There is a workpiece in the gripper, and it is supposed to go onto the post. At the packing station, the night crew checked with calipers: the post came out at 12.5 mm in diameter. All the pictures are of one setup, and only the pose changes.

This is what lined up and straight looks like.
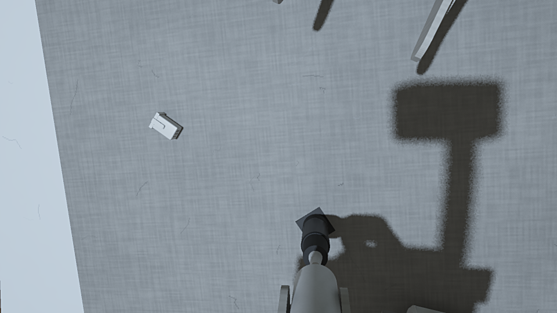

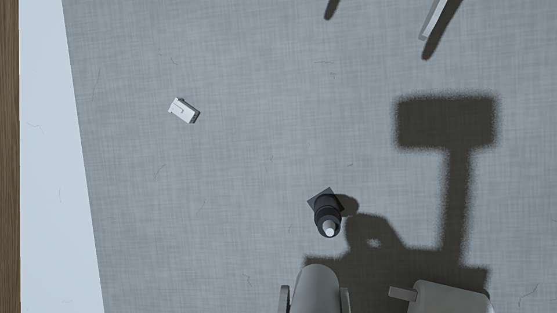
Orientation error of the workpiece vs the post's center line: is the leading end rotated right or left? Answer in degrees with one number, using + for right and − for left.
2
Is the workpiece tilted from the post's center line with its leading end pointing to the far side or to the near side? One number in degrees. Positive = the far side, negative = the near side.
-1
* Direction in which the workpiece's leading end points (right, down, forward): [0.13, -0.08, 0.99]
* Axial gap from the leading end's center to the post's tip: 30 mm
